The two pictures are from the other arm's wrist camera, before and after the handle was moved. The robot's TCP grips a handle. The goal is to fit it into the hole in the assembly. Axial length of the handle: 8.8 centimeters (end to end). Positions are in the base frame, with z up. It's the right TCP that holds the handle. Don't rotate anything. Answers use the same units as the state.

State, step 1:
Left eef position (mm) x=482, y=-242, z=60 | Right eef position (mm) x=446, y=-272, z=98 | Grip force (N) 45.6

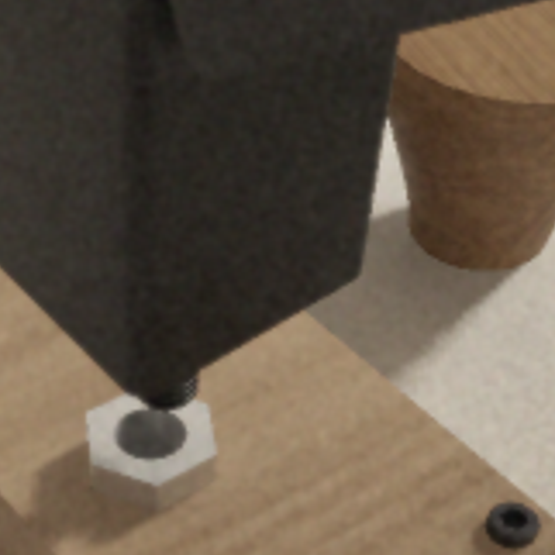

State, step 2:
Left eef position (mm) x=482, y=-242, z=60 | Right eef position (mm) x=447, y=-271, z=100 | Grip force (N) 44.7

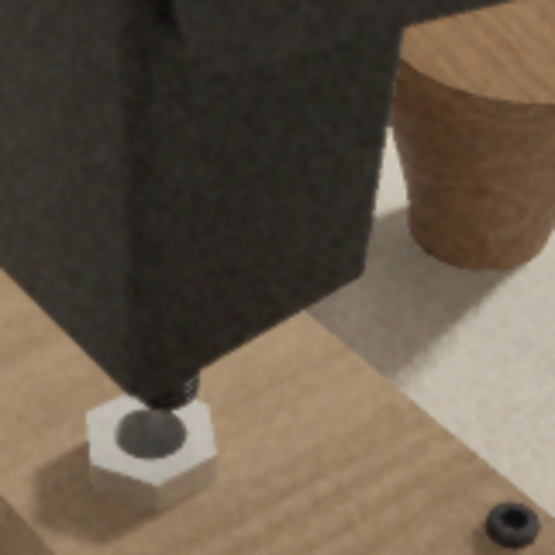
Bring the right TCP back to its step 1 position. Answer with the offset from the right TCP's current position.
x=-1, y=-1, z=-2
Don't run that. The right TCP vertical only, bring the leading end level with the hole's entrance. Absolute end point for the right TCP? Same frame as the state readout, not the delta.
x=447, y=-271, z=92
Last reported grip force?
44.7 N
